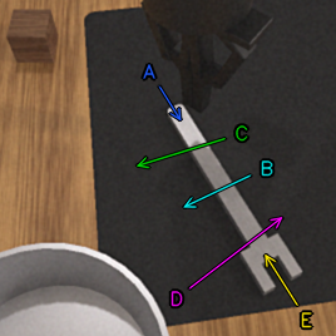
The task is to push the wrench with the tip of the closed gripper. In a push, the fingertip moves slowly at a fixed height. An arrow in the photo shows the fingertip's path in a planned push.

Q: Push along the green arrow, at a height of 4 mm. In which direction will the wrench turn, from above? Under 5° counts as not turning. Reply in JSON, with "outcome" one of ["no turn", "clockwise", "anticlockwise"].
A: {"outcome": "anticlockwise"}
